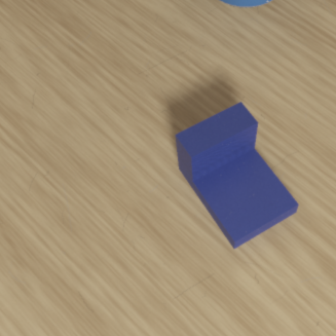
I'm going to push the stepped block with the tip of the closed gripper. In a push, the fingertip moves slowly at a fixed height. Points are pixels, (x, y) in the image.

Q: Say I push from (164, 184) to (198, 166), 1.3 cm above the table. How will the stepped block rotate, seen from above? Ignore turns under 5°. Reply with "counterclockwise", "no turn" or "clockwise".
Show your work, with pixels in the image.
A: In the image, it goes mostly right.
The center of mass is at (228, 168).
The push's line passes above the center of mass.
Pushing right, above the center of mass, turns it clockwise.
Answer: clockwise
